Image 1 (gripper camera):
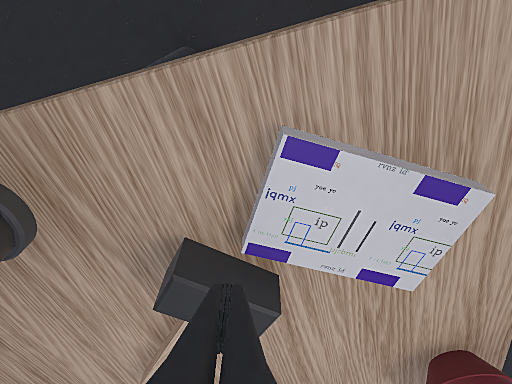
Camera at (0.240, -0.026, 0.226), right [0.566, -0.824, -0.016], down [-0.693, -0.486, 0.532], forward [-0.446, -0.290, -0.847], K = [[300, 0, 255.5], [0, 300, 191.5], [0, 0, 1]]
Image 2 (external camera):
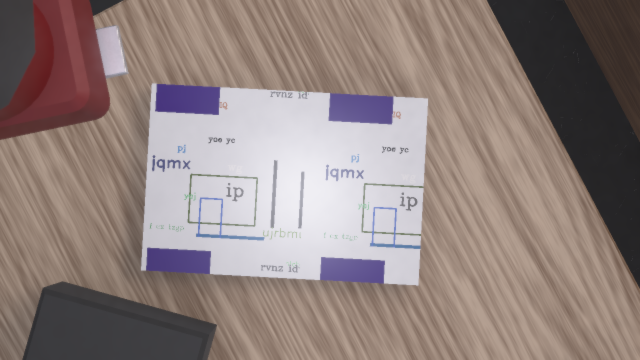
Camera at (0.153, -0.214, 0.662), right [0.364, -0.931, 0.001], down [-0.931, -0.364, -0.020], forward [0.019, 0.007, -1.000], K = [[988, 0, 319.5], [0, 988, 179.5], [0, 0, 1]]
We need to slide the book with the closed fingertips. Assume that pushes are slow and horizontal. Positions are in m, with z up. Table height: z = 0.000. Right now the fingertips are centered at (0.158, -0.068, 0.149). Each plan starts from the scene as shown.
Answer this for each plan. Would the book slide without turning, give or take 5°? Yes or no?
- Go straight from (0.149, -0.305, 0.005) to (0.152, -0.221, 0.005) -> Yes
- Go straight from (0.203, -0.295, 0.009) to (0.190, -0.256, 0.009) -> Yes
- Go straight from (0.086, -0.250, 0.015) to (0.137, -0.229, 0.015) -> No
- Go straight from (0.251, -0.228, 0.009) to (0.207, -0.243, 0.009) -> No
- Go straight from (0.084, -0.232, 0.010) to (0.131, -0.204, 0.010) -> Yes
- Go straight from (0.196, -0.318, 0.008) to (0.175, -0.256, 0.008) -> Yes
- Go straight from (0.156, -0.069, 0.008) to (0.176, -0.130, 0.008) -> No
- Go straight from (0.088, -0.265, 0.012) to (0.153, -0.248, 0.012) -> No
